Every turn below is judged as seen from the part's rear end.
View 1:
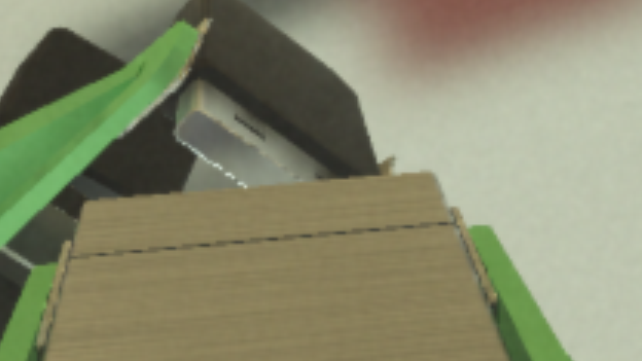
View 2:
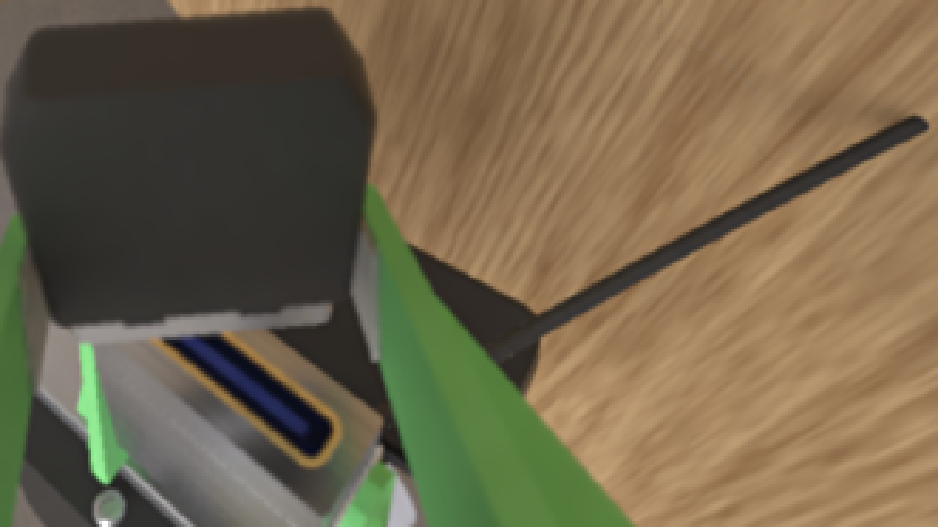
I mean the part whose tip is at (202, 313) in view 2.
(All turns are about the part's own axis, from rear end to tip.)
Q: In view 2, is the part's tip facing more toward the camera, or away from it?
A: Away
